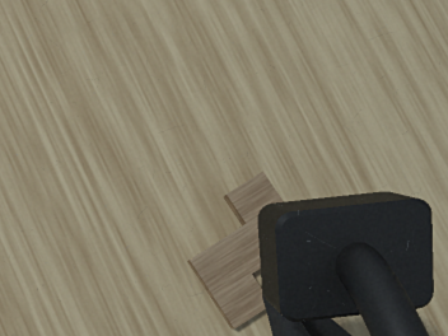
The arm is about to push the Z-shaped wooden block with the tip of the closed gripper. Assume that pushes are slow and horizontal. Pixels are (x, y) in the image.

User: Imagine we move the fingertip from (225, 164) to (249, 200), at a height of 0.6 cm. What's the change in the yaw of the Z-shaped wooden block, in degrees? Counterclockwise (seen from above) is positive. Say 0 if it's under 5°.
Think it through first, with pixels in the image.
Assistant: In the image, it goes mostly down.
The center of mass is at (246, 249).
The push's line passes right of the center of mass.
Pushing down, right of the center of mass, turns it clockwise.
Answer: -14
